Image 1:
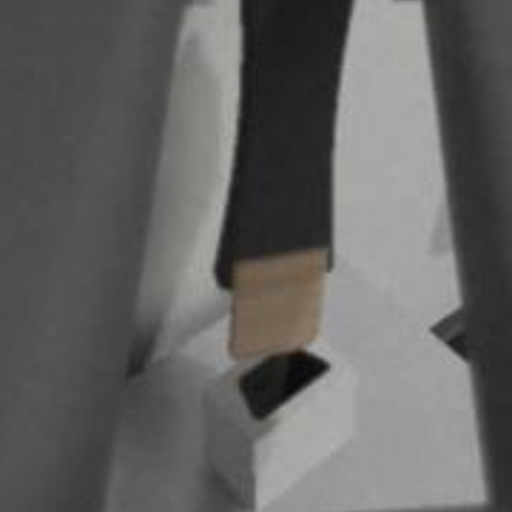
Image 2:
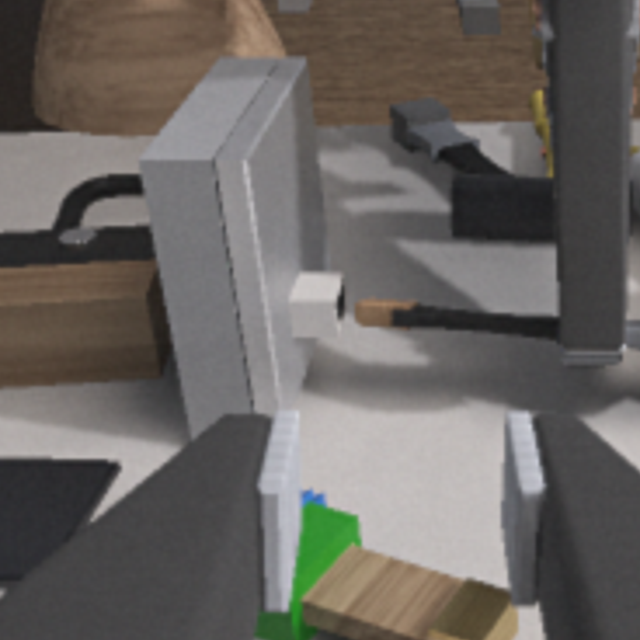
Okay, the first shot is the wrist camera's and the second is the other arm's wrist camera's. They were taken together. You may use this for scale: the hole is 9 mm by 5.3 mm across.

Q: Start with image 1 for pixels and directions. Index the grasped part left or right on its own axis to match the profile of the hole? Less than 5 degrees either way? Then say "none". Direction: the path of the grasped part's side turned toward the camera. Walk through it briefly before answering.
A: Across its tip, its midline runs from (229,346) to (305,330)
Matched to the hole, that would run from (236,356) to (298,320)
So it's rolled about 23° left
=> right

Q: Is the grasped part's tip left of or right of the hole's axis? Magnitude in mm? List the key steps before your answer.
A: Tip at (268,338), hole at (279,377)
Gap along the axis ≈ 3.6 mm
Pushed straight in, it lands at (268,367)
Its miss has a component of 11.4 px left
Scale that way ≈ 10.78 px/mm
Offset = 11.4 / 10.78 = 1.1 mm
=> left, 1.1 mm

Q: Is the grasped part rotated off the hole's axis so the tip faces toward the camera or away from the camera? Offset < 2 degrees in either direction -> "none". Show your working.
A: If it were straight, the grasped part would be seen about 43° from end-on
It's seen about 49° from end-on
Its tail end leans 49 - 43 = 6° away from the camera, so its tip points toward the camera
=> toward

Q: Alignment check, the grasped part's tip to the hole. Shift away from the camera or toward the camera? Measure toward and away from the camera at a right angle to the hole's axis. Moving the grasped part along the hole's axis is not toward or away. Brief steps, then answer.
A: Image 1: tip at (268,338), hole at (279,377)
Image 2: tip at (359,311), hole at (340,304)
Let g be the gap along the axis, d the offset away from image 1's camera, and s the offset to the right in image 1
s ≈ -1.1 mm
In image 1 it looks 3.3 mm out along the axis: 0.67 g + 0.75 d = 3.3
In image 2 it looks 3.7 mm out along the axis: 0.98 g - 0.03 d - 0.18 s = 3.7
Solving: g = 3.6 mm, d = 1.2 mm
=> toward
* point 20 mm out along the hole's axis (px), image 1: (279,208)
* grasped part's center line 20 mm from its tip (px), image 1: (284,152)
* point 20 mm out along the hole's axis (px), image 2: (441,304)
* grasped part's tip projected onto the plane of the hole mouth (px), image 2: (341,311)

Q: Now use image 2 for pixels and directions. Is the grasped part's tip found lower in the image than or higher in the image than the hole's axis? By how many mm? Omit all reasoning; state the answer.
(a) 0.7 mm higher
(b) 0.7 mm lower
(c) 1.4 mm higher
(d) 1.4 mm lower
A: d

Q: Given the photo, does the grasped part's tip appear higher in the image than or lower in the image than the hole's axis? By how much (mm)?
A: lower, 1.4 mm
